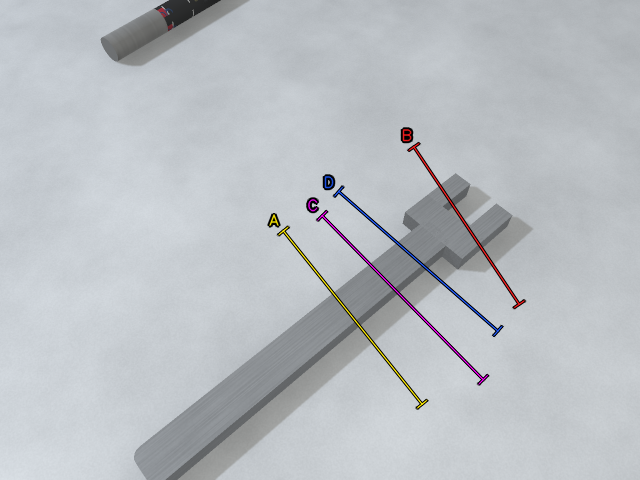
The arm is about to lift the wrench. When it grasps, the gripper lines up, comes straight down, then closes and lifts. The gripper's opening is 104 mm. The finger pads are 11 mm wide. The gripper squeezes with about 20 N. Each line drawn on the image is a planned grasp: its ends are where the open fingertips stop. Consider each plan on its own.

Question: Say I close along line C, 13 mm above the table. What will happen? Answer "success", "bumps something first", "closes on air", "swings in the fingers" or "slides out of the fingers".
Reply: closes on air

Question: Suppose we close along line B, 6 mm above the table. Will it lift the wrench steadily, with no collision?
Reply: No.
